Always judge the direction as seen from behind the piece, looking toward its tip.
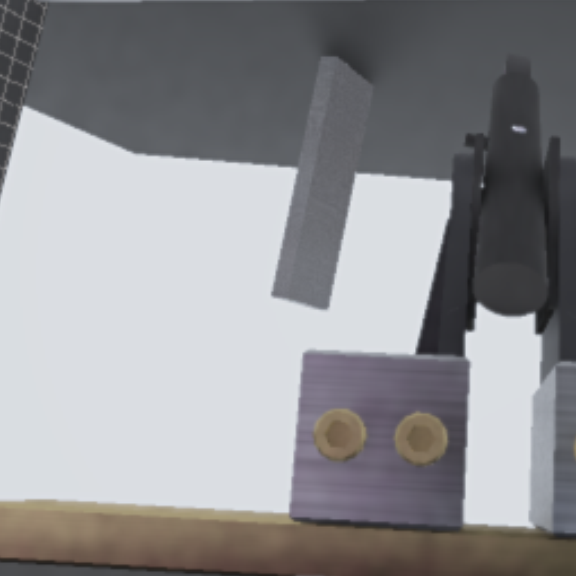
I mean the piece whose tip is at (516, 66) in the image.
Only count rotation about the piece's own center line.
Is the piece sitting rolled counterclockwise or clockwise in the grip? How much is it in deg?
9° clockwise
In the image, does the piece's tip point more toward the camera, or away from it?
Away
